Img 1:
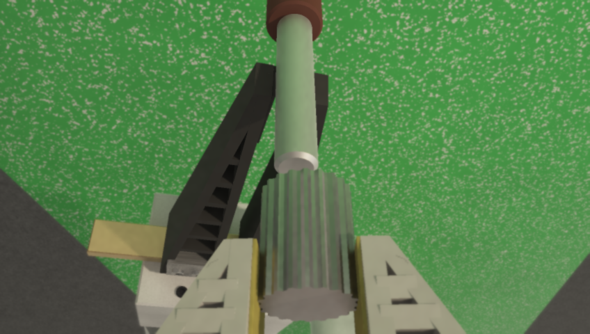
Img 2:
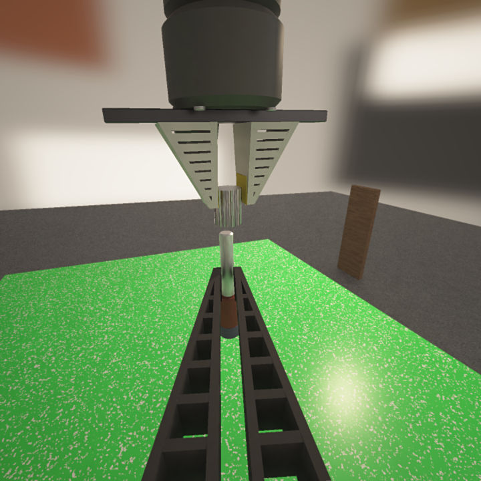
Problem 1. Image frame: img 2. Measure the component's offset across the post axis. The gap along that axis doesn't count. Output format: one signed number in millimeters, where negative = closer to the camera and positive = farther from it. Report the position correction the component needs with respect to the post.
-1
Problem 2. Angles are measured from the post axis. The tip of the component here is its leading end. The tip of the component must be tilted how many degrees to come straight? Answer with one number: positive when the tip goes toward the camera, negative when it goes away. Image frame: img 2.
+2°
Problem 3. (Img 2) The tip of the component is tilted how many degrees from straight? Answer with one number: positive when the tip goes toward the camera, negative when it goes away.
-2°
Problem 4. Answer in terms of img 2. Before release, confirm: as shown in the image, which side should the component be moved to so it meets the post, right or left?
Left
